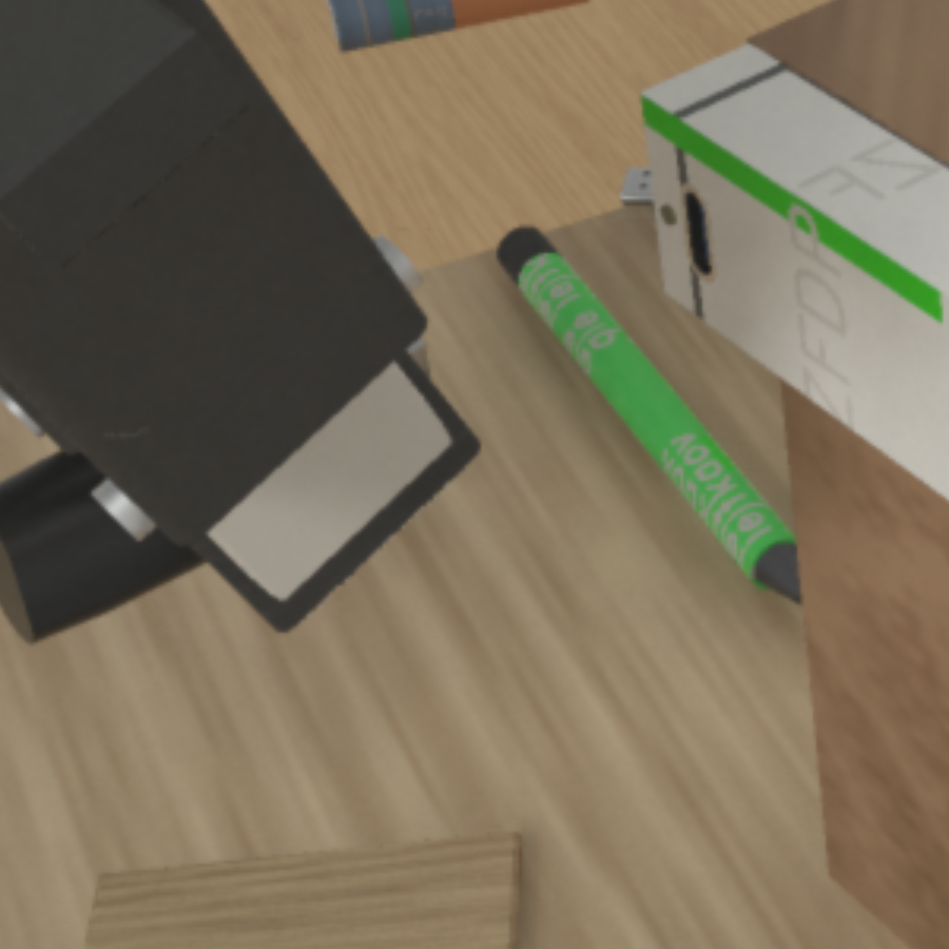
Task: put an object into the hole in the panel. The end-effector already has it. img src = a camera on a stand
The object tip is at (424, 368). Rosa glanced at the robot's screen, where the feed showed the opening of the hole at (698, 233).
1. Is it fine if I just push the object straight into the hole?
Yes. It's lined up and straight, so push it straight in.
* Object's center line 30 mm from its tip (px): (92, 528)
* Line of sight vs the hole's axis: 64°
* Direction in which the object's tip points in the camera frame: [0.74, -0.39, 0.54]
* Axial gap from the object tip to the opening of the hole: 2.86 cm
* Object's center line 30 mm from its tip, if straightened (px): (93, 531)
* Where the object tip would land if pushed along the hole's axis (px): (698, 233)
